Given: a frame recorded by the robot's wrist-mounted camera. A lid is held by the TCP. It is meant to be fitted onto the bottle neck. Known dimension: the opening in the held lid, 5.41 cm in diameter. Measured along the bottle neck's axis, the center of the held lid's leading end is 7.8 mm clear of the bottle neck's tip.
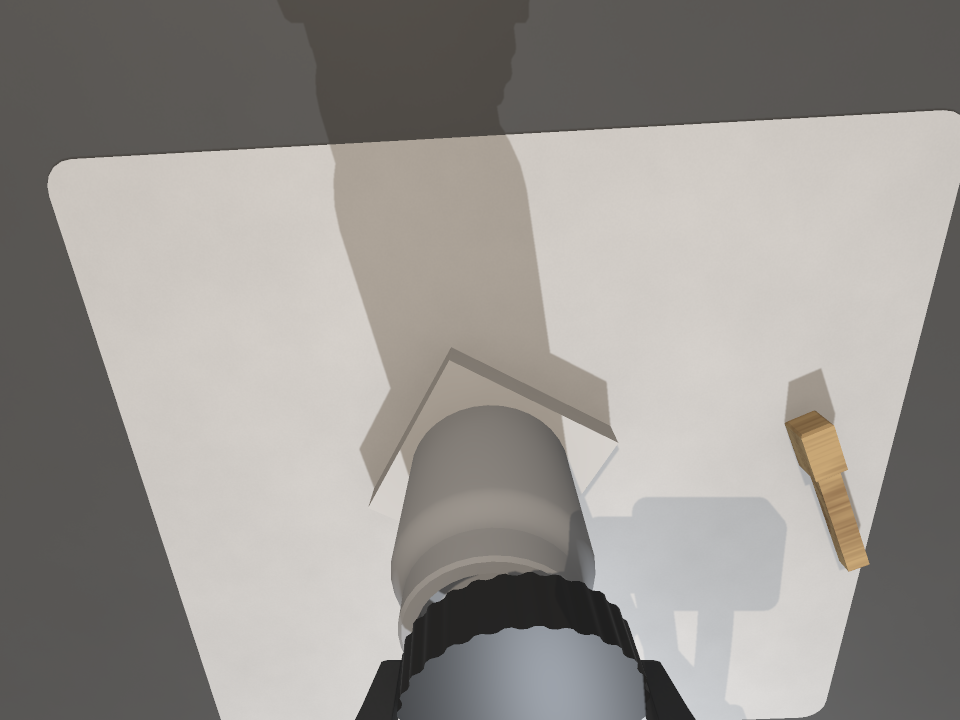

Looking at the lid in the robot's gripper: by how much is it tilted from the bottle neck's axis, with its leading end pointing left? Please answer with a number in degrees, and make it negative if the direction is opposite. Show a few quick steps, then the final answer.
Leading end at (517,656)
10 mm back along its center line: (522,695)
If it were straight, that would be at (520,693)
The difference has a component of 1.9 px right
At about 4.18 px/mm, that's 1.9 / 4.18 = 0.5 mm
Its back end leans asin(0.5 / 10) = 3° that way, so its leading end points left
=> 3
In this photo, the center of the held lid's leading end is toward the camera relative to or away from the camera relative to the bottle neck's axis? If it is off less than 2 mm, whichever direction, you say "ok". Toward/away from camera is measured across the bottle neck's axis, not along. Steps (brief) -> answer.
Leading end at (517,656), bottle neck at (494,636)
Gap along the axis ≈ 7.8 mm
Pushed straight on, it lands at (515,631)
Its miss has a component of 3.5 px toward the camera
Scale that way ≈ 2.76 px/mm
Offset = 3.5 / 2.76 = 1.3 mm
=> ok
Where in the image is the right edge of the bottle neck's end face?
(588,632)
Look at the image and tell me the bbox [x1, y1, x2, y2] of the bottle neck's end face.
[401, 562, 588, 701]
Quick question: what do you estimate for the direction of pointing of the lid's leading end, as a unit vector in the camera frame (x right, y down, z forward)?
[-0.05, -0.43, 0.90]
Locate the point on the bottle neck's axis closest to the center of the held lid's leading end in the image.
(495,661)
